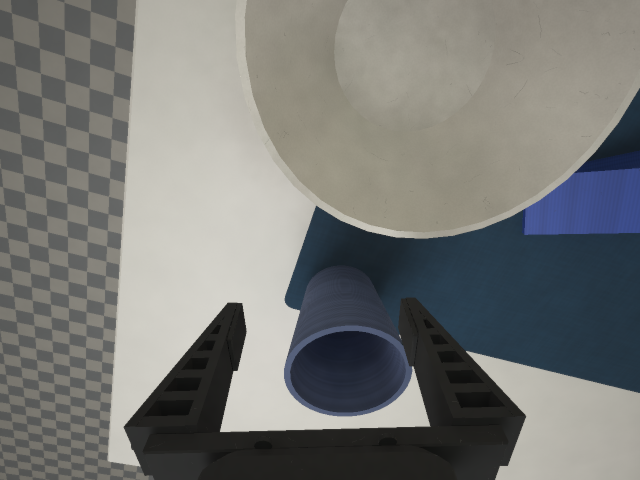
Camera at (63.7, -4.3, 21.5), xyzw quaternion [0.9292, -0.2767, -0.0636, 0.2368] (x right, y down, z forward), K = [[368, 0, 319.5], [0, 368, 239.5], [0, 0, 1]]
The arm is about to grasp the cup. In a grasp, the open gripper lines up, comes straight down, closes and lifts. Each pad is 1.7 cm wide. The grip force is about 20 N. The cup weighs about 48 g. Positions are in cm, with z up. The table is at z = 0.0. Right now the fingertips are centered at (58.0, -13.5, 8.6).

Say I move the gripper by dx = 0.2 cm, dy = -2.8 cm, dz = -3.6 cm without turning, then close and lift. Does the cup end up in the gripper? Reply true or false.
false

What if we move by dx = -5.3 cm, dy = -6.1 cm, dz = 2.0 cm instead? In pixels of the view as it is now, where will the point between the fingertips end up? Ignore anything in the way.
(299, 465)

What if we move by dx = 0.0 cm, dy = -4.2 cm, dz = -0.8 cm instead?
(366, 359)
